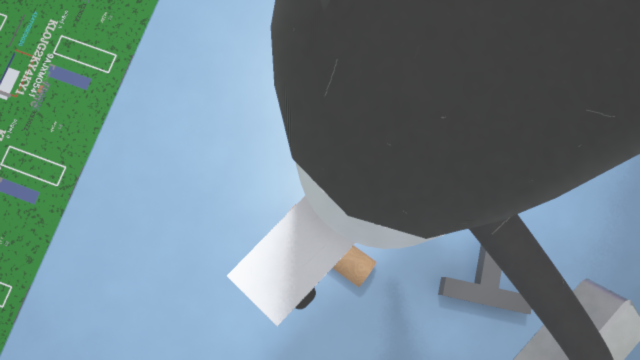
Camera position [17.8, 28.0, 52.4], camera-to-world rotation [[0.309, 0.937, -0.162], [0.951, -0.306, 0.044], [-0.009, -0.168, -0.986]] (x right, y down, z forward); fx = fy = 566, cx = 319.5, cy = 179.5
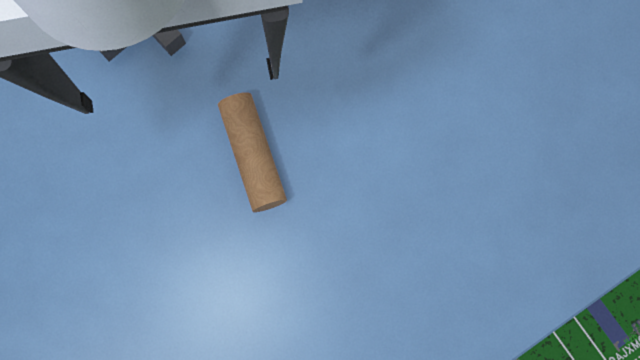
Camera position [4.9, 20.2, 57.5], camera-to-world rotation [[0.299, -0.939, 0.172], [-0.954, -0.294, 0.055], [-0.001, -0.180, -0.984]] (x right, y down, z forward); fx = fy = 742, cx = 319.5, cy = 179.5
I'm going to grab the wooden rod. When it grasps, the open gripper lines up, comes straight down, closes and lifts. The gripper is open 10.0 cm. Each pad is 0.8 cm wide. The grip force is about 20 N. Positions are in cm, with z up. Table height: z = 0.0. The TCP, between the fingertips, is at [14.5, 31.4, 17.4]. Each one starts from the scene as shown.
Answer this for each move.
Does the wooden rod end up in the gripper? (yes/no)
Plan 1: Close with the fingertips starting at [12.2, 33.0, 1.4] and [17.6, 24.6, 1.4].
yes
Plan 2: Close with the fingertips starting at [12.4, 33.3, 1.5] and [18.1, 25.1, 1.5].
yes
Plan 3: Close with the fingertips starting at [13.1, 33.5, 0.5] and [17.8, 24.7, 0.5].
yes
